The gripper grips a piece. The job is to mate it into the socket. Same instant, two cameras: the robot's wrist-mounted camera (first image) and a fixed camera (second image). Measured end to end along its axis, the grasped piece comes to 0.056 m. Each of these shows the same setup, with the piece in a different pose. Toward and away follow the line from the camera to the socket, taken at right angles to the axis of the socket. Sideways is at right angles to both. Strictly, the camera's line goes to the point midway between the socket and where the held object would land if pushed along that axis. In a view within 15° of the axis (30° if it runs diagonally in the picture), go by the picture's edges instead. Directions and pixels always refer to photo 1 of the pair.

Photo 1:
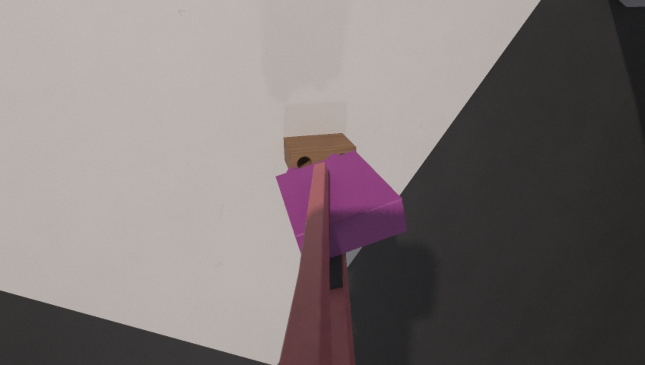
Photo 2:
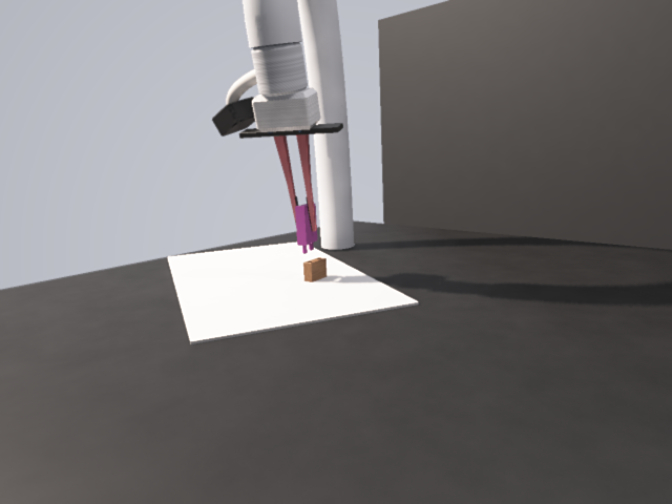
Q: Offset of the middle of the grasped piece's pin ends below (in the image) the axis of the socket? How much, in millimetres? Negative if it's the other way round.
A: -3.0
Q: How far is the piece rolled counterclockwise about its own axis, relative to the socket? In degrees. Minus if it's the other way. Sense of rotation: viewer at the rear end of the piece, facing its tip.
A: 14
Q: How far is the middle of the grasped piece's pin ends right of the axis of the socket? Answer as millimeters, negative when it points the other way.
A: -7.6

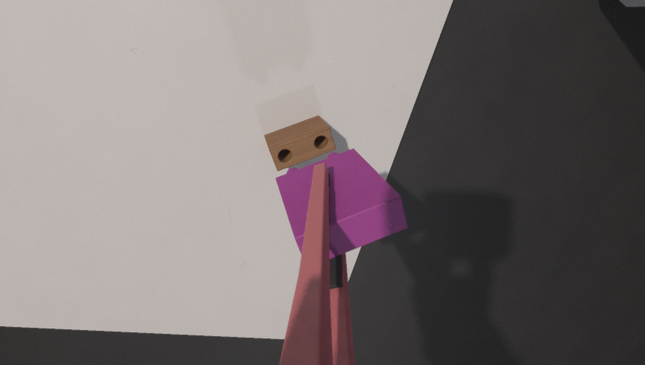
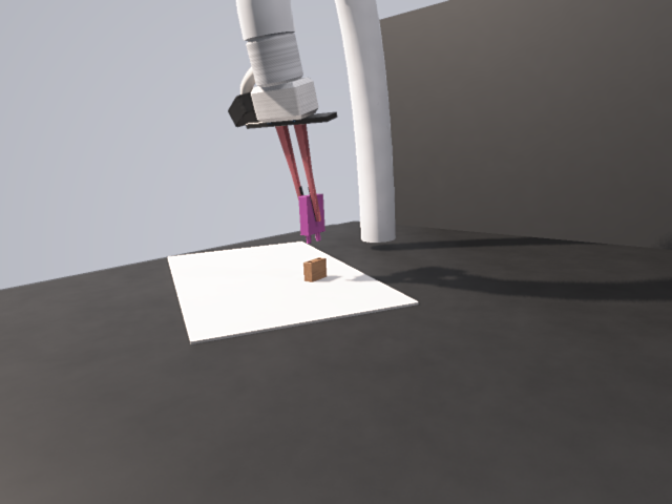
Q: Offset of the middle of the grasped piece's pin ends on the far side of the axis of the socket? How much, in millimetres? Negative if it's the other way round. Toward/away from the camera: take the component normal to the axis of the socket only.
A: 0.0
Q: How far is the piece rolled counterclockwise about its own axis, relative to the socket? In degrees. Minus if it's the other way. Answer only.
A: 0
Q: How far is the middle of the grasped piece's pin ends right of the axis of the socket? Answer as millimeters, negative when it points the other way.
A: 0.0

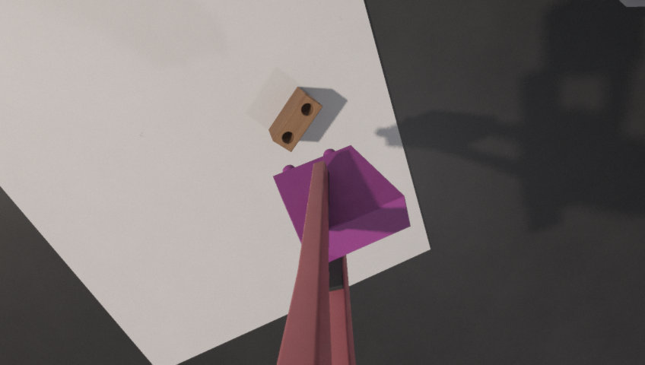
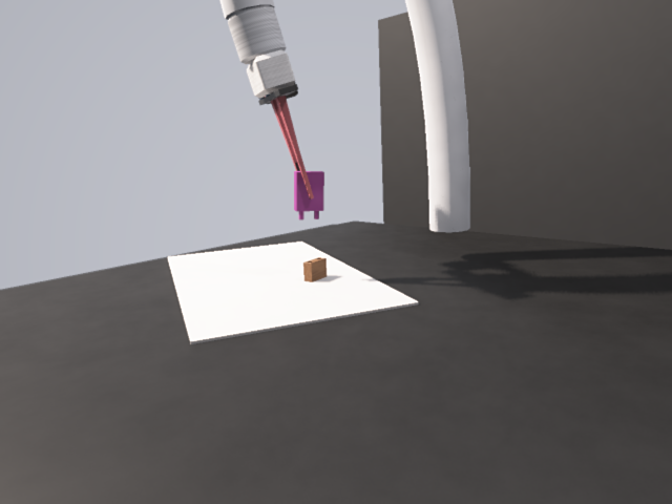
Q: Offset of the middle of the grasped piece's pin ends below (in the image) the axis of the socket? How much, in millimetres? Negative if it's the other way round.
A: 3.7
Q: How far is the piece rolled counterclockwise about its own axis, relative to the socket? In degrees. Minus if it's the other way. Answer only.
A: -37
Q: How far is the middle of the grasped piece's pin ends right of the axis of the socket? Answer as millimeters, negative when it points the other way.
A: -4.0

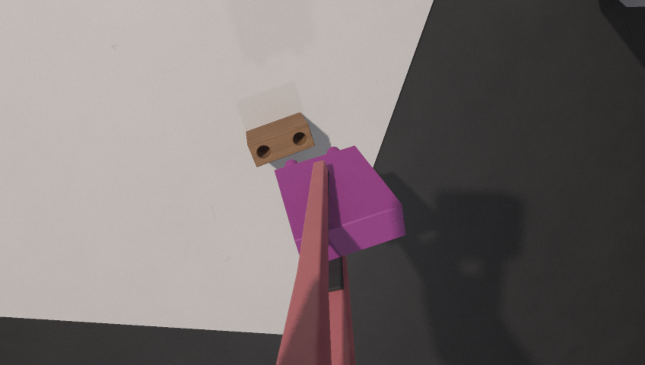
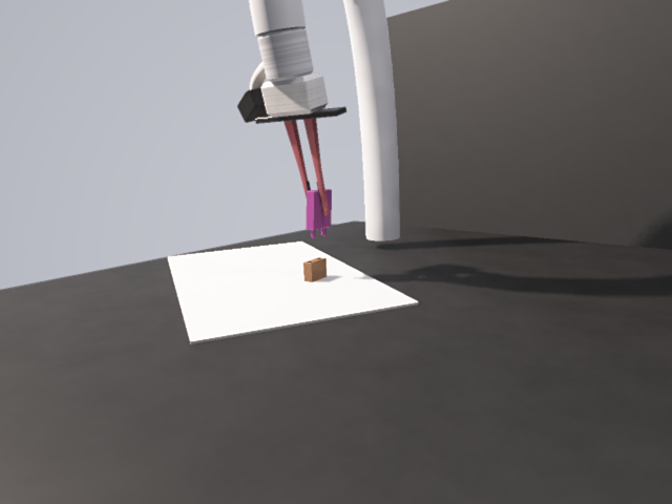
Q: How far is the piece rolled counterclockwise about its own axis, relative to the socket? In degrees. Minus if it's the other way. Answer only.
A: -4
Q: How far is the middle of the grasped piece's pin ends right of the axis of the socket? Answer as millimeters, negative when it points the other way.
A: 9.8

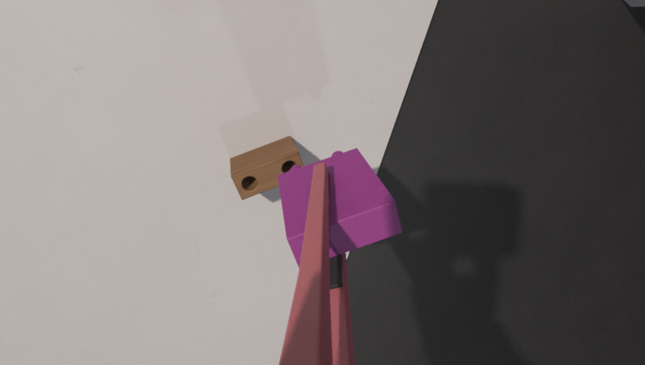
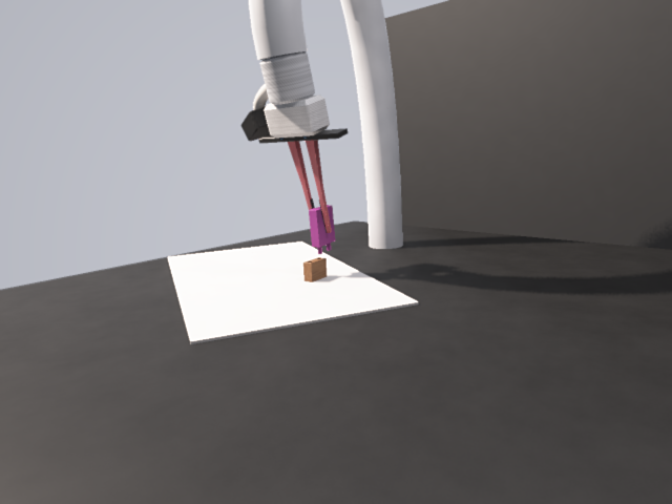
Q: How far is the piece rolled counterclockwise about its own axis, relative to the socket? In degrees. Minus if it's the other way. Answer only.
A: -1
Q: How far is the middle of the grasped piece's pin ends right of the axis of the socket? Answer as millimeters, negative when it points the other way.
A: 20.5
